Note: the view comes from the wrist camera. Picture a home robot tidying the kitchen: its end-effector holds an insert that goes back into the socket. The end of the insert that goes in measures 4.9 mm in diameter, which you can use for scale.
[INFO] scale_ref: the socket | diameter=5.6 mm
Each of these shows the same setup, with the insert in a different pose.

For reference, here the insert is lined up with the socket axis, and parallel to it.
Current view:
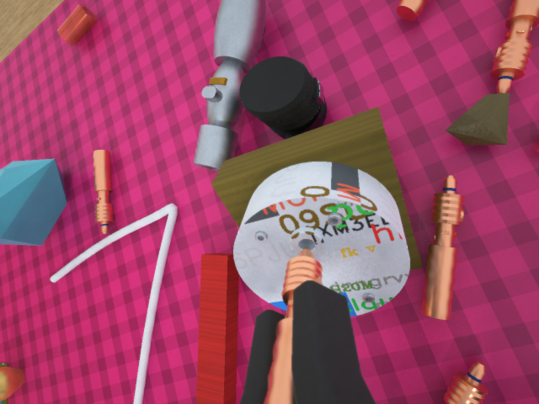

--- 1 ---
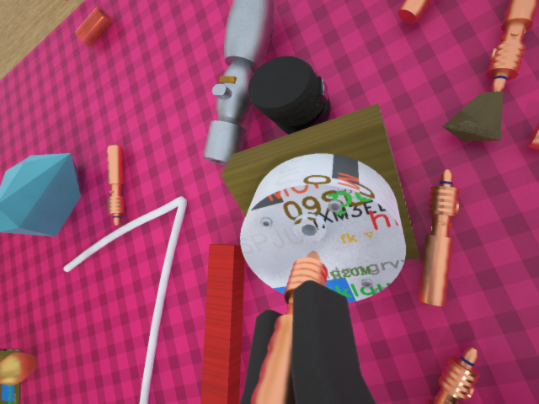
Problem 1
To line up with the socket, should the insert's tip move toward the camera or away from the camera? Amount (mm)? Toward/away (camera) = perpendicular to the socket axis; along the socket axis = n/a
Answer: Away, 0.2 mm
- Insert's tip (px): (314, 253)
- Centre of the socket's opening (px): (309, 230)
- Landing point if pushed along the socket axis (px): (316, 231)
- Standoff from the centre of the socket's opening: 11.4 mm

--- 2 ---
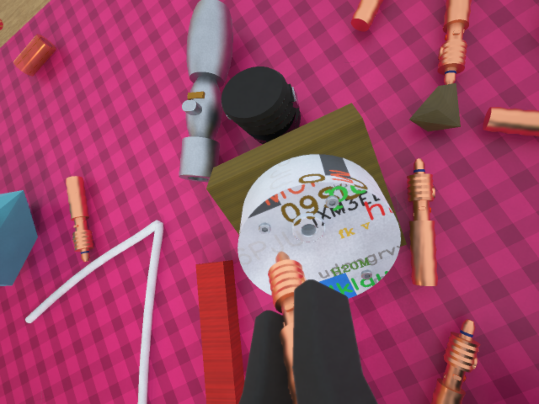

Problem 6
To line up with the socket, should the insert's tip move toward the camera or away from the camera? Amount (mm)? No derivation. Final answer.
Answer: 0.0 mm
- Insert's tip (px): (281, 254)
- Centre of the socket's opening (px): (308, 230)
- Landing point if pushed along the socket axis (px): (280, 232)
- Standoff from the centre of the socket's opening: 11.5 mm

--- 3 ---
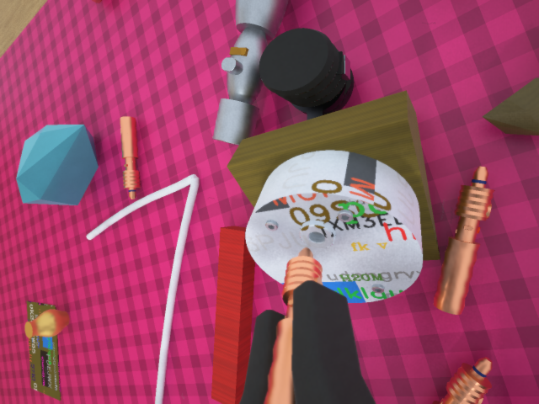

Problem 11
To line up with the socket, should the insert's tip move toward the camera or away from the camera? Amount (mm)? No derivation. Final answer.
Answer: Toward, 2.1 mm
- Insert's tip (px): (306, 250)
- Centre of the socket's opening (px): (316, 237)
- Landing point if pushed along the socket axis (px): (308, 239)
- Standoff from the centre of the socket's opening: 4.6 mm

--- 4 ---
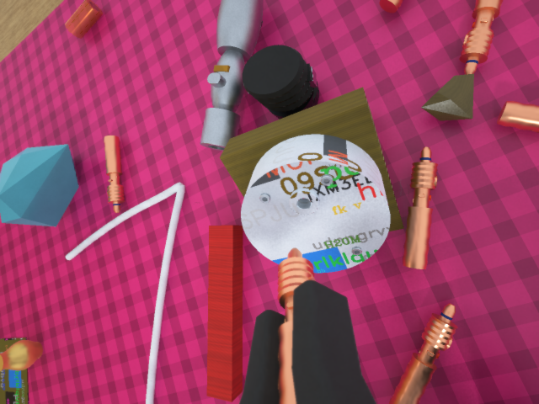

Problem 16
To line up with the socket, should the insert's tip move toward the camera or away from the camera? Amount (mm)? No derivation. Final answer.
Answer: Away, 0.9 mm
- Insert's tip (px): (294, 250)
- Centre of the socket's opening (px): (303, 203)
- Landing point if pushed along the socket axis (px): (300, 201)
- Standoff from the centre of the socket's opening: 27.1 mm

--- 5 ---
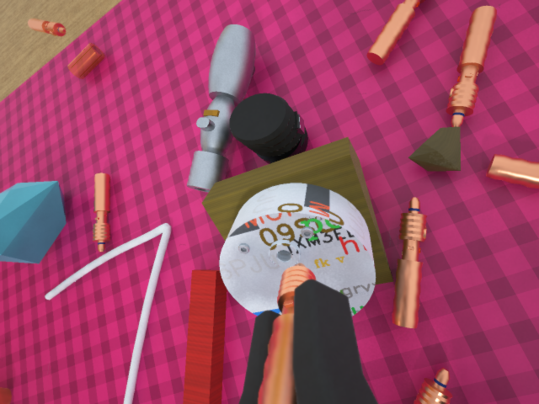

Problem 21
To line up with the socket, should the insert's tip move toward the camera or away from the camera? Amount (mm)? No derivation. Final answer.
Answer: Away, 5.4 mm
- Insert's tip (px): (300, 266)
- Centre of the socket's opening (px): (284, 256)
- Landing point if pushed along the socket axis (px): (302, 248)
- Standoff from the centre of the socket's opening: 9.6 mm

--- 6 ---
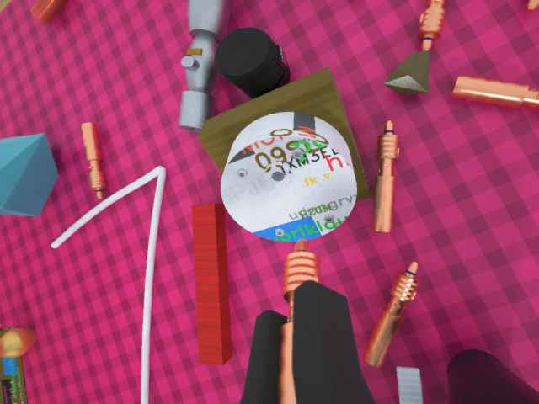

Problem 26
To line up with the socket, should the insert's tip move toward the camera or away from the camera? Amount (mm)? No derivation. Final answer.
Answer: Away, 5.6 mm
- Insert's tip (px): (302, 241)
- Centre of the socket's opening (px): (278, 176)
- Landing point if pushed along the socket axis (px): (302, 167)
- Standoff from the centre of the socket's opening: 42.4 mm

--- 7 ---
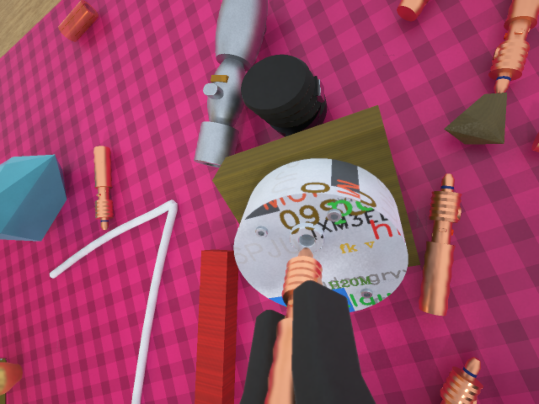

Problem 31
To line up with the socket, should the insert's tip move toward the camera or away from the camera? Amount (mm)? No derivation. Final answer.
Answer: Toward, 0.1 mm
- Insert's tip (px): (306, 250)
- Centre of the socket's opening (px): (306, 240)
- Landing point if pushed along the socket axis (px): (307, 241)
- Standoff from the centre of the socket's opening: 4.4 mm
